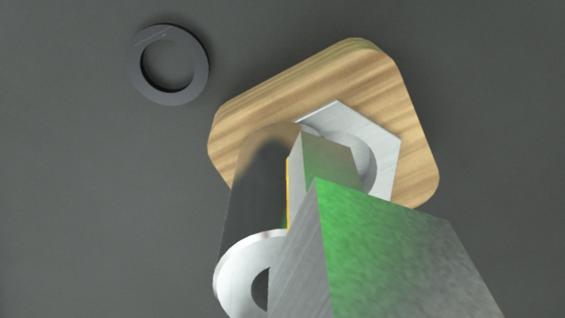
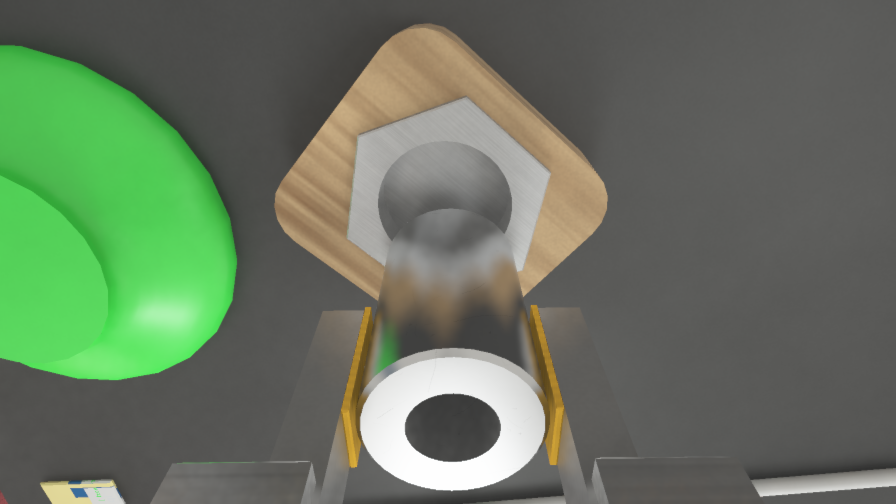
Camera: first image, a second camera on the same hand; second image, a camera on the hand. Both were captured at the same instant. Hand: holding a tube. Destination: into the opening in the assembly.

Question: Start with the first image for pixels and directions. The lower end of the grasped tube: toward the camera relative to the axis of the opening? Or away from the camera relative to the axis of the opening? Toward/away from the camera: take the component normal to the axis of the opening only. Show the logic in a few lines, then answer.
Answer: The first image: tip at (286, 166), opening at (329, 174)
The second image: tip at (450, 267), opening at (444, 207)
Let g be the gap along the axis, d the offset away from the first image's camera, and s the offset to the right in the first image
s ≈ -13.8 mm
In the first image it looks -6.6 mm out along the axis: 0.52 g + 0.85 d + 0.08 s = -6.6
In the second image it looks 15.0 mm out along the axis: 0.37 g - 0.59 d - 0.72 s = 15.0
Solving: g = 1.7 mm, d = -7.5 mm
So: toward
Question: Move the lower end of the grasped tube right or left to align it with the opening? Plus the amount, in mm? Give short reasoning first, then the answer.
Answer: Tip at (286, 166), opening at (329, 174)
Gap along the axis ≈ 1.7 mm
Pushed straight in, it lands at (285, 164)
Its miss has a component of 40.8 px left
Scale that way ≈ 2.95 px/mm
Offset = 40.8 / 2.95 = 13.8 mm
So: right, 13.8 mm
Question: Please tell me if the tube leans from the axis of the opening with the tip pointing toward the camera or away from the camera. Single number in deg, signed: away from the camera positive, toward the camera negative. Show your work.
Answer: If it were straight, the tube would be seen about 29° from end-on
It's seen about 30° from end-on
Its tail end leans 30 - 29 = 1° away from the camera, so its tip points toward the camera
So: -1
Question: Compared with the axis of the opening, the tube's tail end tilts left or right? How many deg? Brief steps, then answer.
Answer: Tip at (286, 166)
30 mm back along its center line: (286, 223)
If it were straight, that would be at (292, 221)
The difference has a component of 5.7 px left
At about 3.74 px/mm, that's 5.7 / 3.74 = 1.5 mm
Its tail end leans asin(1.5 / 30) = 3° that way, so its tip points right
So: left, 3 degrees
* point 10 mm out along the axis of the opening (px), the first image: (334, 190)
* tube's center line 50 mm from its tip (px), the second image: (452, 413)
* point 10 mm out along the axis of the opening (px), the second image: (443, 223)
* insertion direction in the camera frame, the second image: [0.04, -0.45, 0.89]
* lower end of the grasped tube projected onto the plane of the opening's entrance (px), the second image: (450, 264)
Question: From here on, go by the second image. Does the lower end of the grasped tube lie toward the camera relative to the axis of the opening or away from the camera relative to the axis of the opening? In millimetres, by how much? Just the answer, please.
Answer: away, 15.5 mm
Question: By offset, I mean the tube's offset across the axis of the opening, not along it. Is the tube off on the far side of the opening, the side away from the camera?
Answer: Yes
